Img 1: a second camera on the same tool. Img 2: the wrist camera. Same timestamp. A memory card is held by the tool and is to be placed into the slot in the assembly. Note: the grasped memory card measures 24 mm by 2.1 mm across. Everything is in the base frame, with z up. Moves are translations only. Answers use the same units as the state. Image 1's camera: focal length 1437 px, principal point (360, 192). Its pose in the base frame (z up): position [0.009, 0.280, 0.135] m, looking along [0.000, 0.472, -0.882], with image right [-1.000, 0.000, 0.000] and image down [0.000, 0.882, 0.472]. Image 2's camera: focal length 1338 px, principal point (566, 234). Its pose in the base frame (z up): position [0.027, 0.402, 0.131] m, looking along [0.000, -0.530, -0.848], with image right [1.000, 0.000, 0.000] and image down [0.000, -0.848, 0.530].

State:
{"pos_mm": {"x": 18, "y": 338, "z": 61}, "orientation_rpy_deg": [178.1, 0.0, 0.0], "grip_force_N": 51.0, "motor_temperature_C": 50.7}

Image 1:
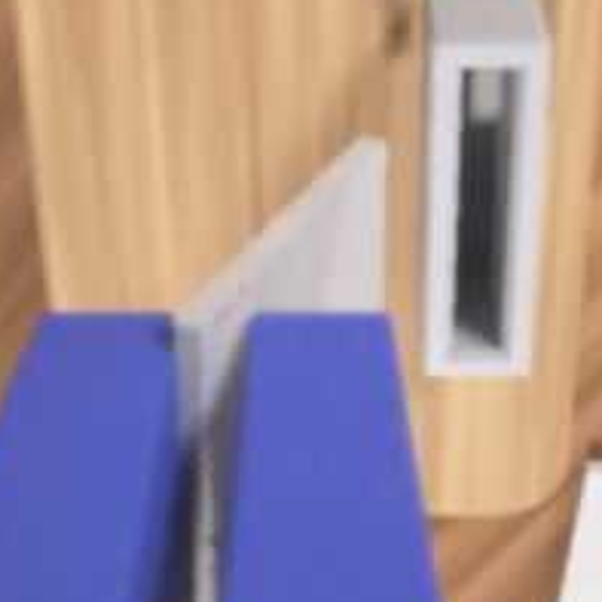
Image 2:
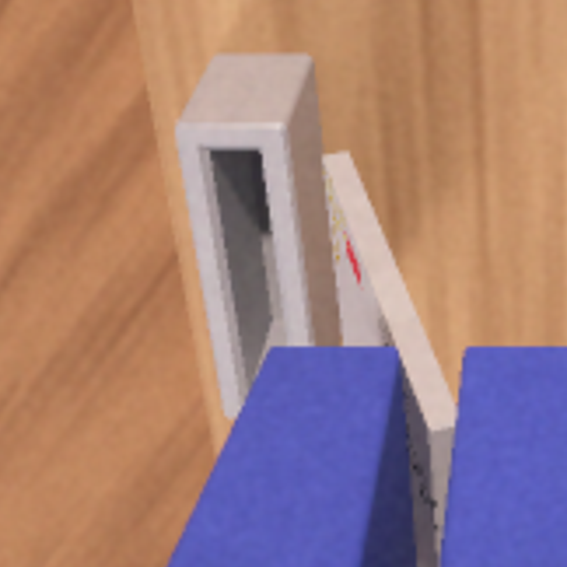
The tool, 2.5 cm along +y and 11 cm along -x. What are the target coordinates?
{"x": -92, "y": 363, "z": 61}
